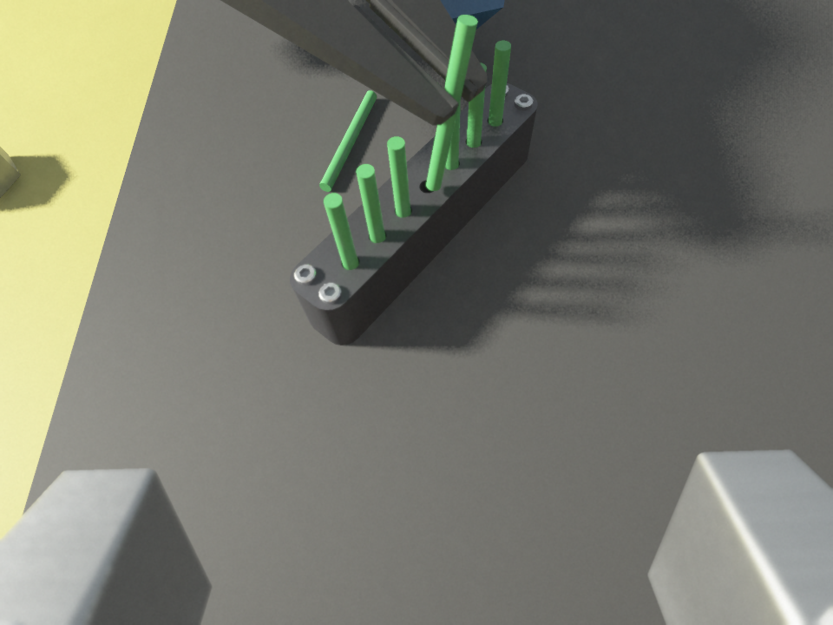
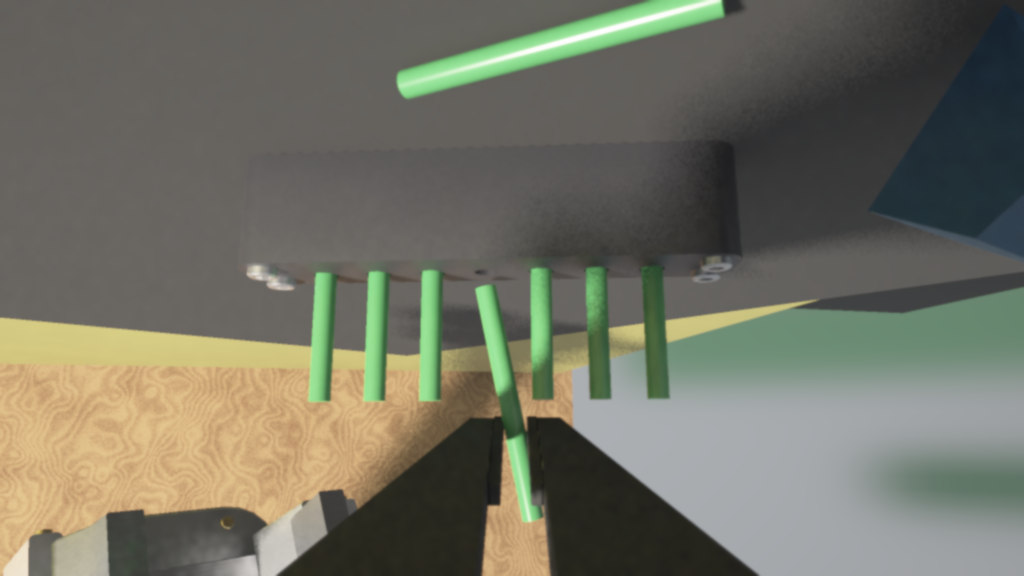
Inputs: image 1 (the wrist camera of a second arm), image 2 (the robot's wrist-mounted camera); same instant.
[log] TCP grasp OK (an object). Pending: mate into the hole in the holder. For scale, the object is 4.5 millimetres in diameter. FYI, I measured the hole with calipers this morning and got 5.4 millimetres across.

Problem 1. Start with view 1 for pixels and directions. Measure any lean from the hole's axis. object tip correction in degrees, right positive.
10

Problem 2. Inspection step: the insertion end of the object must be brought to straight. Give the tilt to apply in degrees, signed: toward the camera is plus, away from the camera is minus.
-6°

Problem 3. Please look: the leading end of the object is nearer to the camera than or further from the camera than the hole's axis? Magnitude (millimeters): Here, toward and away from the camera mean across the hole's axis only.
Nearer, 2 mm

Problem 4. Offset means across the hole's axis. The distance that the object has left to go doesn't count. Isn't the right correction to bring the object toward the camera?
No
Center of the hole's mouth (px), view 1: (427, 186)
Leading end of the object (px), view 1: (433, 185)
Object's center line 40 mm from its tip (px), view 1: (459, 61)
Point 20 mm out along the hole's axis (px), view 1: (425, 137)
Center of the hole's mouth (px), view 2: (486, 272)
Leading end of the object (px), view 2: (485, 287)
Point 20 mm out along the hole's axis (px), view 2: (486, 364)
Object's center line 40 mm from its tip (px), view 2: (523, 470)
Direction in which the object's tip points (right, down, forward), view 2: [-0.21, -0.97, 0.16]
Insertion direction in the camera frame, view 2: [0.00, -0.98, 0.21]
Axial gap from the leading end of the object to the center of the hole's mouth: 3 mm
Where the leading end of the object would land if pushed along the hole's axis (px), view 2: (485, 275)
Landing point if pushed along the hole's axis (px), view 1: (433, 191)

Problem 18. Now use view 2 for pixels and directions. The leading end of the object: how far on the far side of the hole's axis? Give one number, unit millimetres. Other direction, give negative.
3

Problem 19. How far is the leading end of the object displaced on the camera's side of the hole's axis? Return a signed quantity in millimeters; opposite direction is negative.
-3
